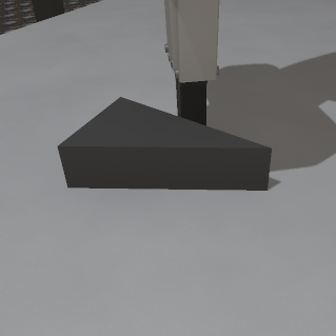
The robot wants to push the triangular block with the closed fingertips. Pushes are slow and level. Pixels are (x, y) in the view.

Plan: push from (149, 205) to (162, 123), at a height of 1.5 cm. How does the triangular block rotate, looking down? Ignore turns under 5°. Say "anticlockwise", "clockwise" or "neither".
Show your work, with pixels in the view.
In the view, it goes mostly up.
The center of mass is at (148, 148). Projected to the push's height, it's at (148, 142).
The push's line passes right of the center of mass.
Pushing up, right of the center of mass, turns it counterclockwise.
Answer: anticlockwise
